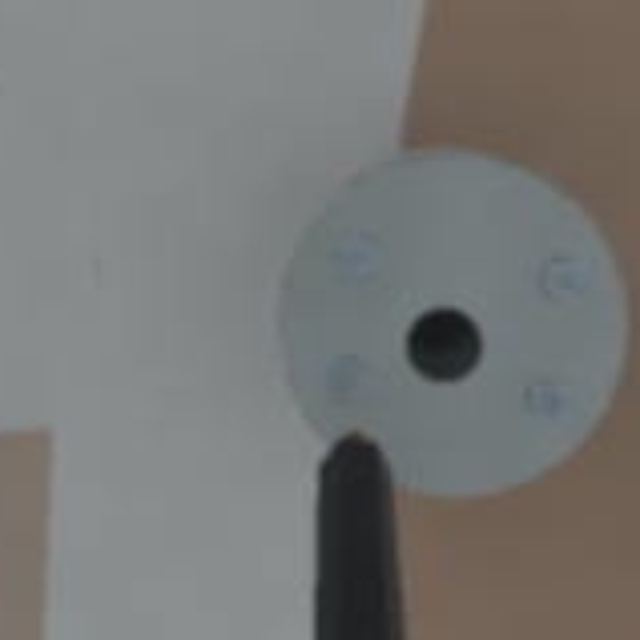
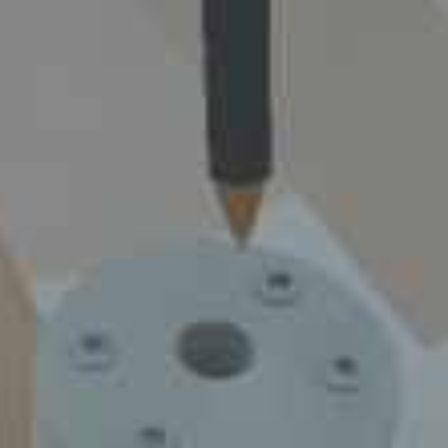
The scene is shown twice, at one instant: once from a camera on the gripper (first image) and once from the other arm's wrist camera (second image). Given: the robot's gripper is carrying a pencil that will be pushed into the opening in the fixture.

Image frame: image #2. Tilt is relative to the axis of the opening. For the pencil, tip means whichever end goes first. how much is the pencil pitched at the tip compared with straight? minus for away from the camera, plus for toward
+6.4°
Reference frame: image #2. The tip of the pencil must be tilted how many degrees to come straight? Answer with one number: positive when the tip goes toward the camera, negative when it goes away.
-6.4°
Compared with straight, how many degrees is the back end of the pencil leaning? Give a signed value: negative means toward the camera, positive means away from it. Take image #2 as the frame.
+6.4°
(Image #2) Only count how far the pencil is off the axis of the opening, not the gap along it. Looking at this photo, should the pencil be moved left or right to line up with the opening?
It should be moved left.
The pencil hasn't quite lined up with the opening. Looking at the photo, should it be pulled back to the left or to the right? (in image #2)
It should be pulled back to the left.
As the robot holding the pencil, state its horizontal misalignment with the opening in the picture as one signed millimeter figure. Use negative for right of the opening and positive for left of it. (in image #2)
-2 mm
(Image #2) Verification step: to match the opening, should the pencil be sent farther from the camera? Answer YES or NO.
NO
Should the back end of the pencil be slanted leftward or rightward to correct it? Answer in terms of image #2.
It should be slanted rightward.
